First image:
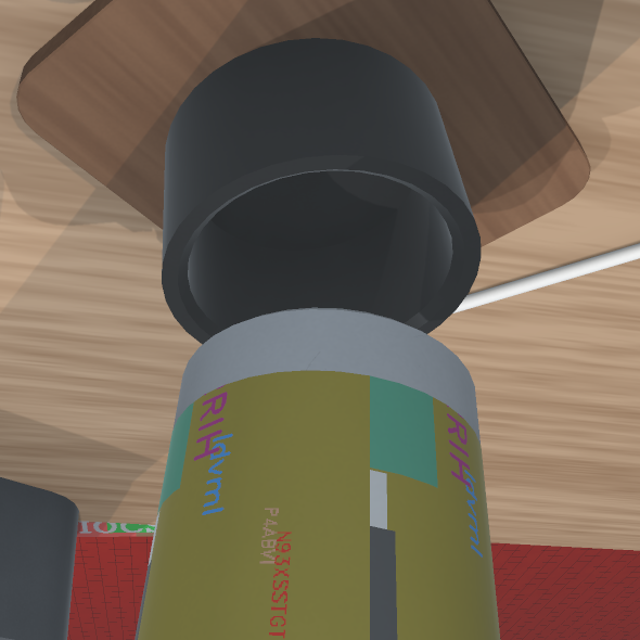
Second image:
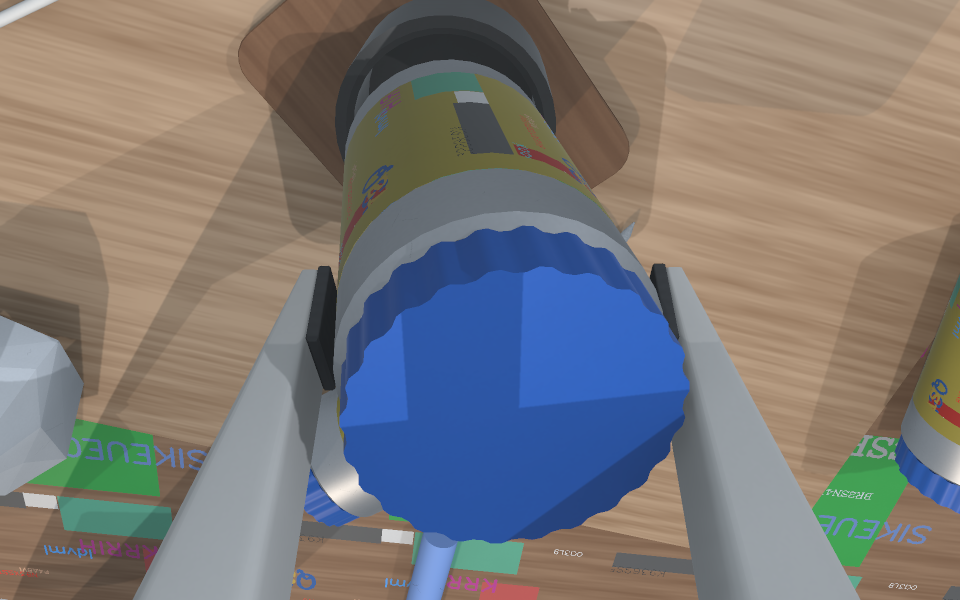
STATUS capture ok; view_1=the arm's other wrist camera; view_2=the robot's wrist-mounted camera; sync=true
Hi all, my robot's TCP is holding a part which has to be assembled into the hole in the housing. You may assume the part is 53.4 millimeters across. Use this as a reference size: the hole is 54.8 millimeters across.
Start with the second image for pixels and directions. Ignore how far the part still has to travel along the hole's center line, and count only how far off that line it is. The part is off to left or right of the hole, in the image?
Right

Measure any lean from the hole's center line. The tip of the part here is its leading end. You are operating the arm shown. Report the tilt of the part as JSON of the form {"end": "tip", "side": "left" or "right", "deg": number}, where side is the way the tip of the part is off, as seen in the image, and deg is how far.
{"end": "tip", "side": "left", "deg": 8}

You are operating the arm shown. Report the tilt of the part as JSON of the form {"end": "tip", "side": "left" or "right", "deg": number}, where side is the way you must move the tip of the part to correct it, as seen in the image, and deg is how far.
{"end": "tip", "side": "right", "deg": 8}

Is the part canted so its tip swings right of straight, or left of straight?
Left

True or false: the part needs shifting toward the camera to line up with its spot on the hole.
False

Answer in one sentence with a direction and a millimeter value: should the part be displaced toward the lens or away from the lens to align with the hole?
It should be displaced 1.3 mm away from the lens.

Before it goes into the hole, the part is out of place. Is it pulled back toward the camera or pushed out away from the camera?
Pulled back
